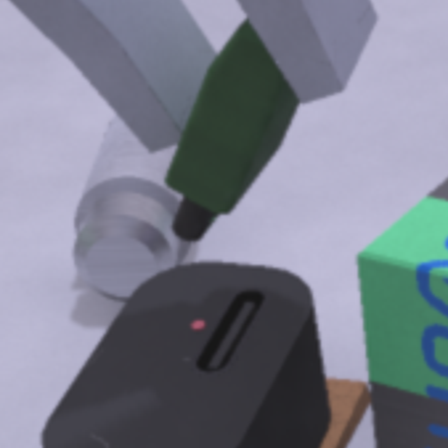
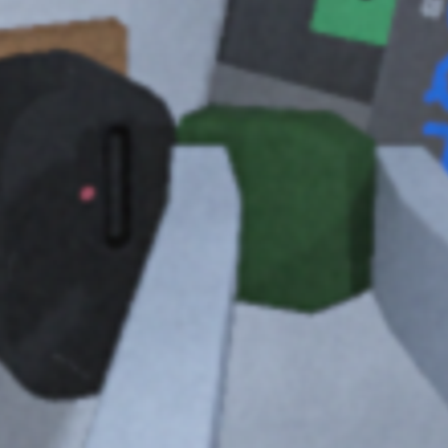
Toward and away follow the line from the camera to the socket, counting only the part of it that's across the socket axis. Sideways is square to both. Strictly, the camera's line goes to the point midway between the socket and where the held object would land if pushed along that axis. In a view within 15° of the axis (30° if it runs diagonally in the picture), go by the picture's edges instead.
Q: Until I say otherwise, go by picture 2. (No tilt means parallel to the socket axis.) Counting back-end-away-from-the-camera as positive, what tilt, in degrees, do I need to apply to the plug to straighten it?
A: -18 degrees
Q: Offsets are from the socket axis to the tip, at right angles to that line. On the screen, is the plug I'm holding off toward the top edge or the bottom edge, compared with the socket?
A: top
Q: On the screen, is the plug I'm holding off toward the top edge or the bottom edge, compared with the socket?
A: top
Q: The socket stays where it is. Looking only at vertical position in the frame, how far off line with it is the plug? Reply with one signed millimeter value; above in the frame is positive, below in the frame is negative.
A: +2.3 mm
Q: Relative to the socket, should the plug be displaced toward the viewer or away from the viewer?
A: Away from the viewer
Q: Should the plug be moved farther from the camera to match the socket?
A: Yes
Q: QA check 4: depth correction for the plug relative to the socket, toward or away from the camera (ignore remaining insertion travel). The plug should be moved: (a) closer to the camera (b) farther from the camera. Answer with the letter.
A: b
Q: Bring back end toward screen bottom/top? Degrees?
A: Toward screen bottom, 22°
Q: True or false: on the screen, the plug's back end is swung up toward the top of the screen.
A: True
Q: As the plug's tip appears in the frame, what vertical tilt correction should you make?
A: Tip tilted up
